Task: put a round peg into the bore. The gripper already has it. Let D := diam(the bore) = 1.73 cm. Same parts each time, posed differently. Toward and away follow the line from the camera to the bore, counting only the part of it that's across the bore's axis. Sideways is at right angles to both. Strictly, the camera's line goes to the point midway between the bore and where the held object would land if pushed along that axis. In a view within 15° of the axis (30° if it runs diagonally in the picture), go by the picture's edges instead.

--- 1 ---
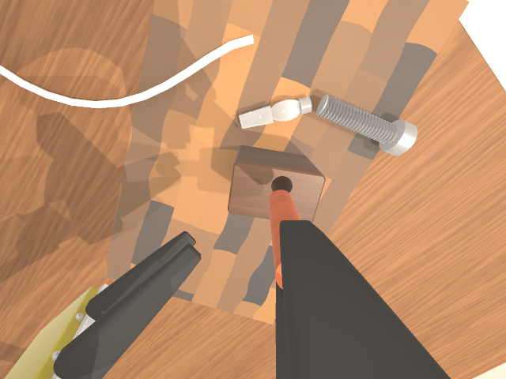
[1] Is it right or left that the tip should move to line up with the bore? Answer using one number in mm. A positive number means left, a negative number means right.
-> -4.1
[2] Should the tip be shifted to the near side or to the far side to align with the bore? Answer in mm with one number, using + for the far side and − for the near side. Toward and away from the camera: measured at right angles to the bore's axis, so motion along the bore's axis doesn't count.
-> 1.8
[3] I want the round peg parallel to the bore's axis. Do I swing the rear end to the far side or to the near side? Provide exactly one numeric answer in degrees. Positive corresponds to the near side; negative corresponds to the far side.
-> -4
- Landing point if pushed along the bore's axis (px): (276, 185)
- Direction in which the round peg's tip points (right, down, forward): [0.03, -0.31, 0.95]

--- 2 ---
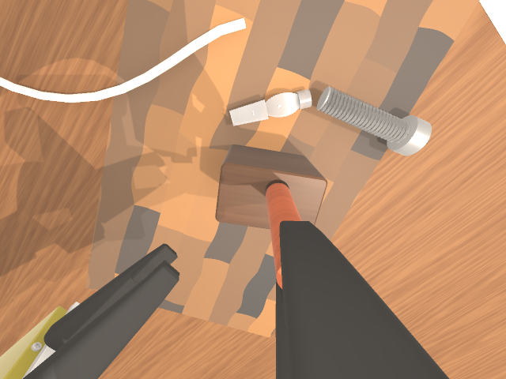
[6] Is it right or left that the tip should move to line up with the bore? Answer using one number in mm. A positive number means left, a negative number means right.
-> 0.0
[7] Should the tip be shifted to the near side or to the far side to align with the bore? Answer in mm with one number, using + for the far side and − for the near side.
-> 0.0
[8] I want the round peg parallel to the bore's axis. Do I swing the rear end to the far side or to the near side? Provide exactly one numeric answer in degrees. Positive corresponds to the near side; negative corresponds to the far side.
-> 0
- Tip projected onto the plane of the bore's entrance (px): (277, 191)
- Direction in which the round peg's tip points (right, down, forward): [0.00, -0.38, 0.93]

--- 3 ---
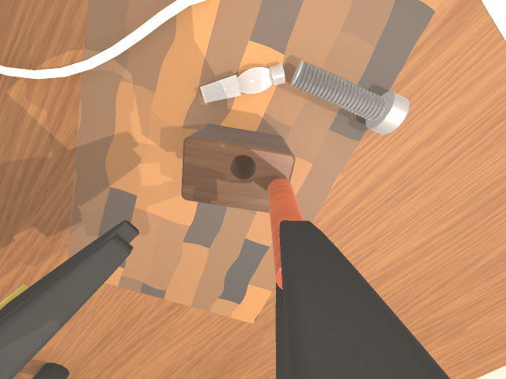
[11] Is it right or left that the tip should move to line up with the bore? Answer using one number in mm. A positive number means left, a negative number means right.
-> 23.6
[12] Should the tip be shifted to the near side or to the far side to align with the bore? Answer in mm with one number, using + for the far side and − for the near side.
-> -15.3
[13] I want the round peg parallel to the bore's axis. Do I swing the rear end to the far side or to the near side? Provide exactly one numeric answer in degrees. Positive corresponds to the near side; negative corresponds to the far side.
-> 2
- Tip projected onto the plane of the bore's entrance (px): (279, 185)
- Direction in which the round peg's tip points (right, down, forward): [0.02, -0.42, 0.91]

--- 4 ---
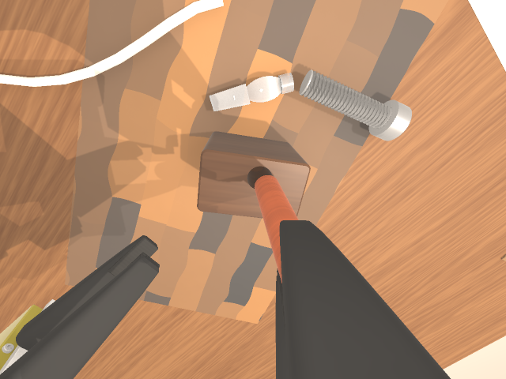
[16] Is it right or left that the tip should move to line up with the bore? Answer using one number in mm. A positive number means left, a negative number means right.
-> 3.0
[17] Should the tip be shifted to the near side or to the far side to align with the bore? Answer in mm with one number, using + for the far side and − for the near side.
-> -4.2
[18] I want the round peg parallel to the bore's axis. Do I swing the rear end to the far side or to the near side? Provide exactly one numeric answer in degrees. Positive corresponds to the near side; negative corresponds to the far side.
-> 3
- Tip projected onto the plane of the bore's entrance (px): (265, 182)
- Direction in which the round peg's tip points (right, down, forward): [-0.13, -0.45, 0.88]

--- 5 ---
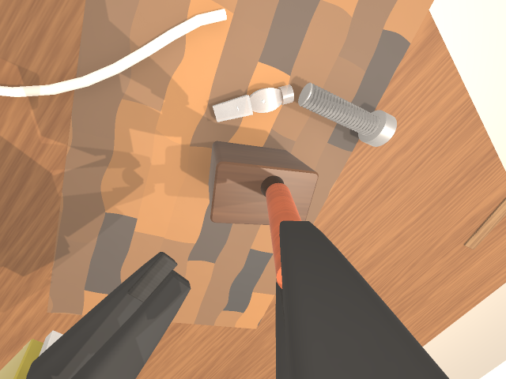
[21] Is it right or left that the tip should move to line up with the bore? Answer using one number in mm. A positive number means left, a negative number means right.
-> 1.2
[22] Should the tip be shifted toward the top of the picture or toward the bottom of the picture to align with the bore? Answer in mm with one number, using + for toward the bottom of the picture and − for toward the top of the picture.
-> -1.7
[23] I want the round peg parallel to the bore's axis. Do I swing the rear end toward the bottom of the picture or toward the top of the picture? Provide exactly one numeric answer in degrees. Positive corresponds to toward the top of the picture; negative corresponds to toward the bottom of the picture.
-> -2
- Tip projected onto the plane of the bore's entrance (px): (274, 189)
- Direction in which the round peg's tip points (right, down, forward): [0.00, -0.38, 0.93]

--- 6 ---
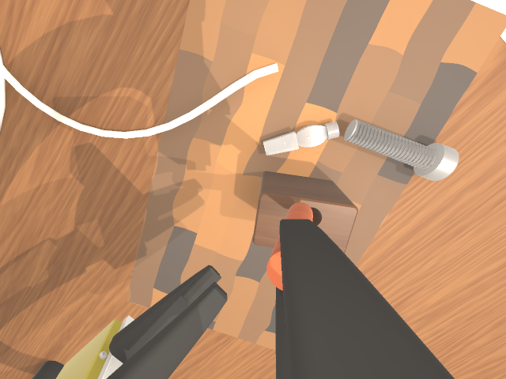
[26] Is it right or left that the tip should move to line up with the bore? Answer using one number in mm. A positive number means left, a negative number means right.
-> -5.8
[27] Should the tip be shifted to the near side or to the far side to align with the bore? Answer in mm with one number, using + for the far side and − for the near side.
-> 12.9
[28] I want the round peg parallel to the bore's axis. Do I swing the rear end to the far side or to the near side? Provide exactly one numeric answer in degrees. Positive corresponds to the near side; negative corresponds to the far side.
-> -12
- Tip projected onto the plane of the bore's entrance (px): (297, 205)
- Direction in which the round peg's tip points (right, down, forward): [0.25, -0.17, 0.95]

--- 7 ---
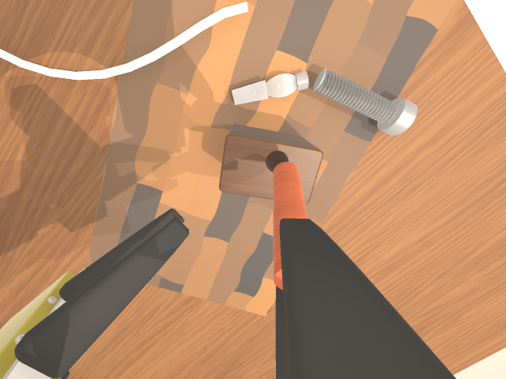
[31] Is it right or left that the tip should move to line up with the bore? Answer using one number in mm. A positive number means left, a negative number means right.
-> 1.8
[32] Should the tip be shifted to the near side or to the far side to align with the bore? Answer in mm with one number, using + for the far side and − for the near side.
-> -1.1
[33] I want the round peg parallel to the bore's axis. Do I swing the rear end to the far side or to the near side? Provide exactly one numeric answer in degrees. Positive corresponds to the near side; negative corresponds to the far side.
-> 9
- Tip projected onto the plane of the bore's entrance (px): (279, 161)
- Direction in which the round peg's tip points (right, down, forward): [0.07, -0.58, 0.81]

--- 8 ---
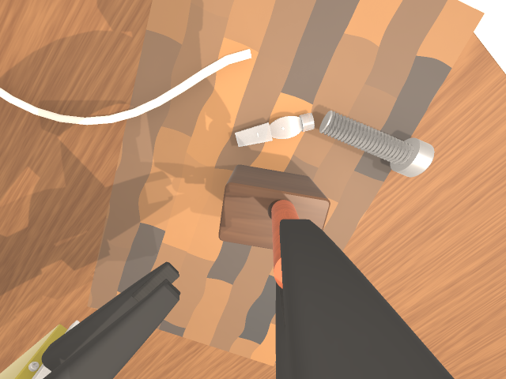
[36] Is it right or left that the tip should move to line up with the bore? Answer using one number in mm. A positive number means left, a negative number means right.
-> 2.2
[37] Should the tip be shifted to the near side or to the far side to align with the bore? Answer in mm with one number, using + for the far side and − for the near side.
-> 0.4
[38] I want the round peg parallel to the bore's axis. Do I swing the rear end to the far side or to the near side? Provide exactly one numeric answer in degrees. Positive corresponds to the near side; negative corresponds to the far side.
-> -6
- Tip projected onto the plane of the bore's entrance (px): (282, 209)
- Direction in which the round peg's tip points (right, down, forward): [0.07, -0.20, 0.98]
